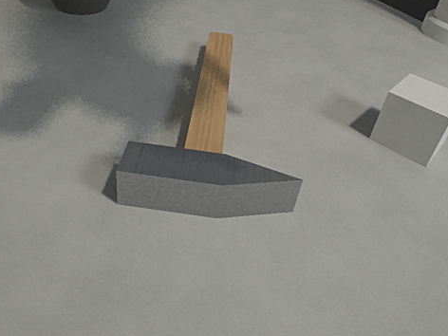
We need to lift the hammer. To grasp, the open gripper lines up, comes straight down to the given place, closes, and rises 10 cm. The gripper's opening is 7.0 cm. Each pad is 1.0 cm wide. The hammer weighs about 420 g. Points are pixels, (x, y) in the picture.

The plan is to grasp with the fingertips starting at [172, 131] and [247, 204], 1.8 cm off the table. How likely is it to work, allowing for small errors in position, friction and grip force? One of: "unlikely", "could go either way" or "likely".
likely
